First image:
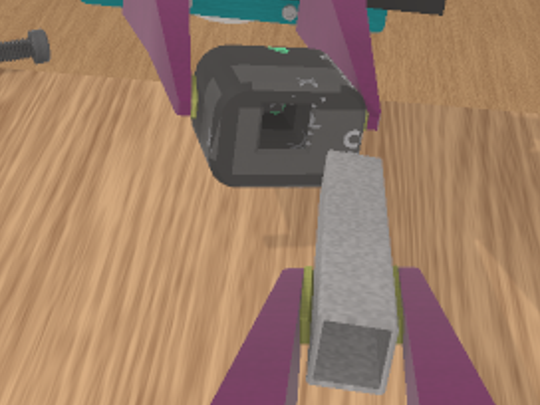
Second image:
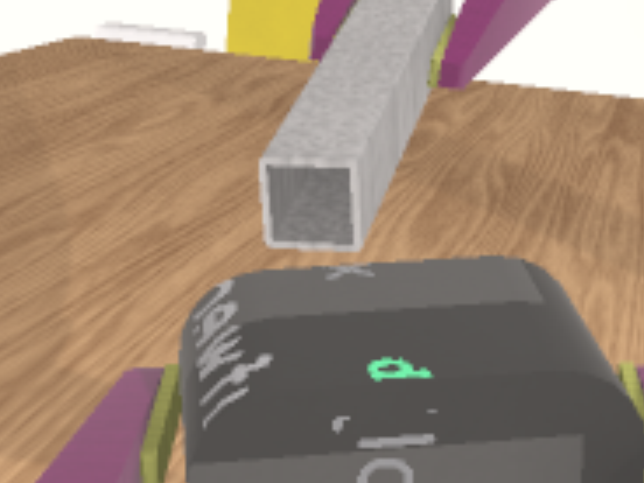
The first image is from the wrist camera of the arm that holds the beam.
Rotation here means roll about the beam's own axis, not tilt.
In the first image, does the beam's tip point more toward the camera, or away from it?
Away

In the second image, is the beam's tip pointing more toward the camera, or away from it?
Toward

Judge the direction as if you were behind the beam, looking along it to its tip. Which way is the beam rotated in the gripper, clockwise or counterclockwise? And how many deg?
Clockwise, 10 degrees

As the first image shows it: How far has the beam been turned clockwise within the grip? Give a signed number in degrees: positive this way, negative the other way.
10

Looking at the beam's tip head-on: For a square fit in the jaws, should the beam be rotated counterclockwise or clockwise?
Clockwise

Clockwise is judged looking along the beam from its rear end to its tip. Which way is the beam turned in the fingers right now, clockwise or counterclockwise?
Clockwise
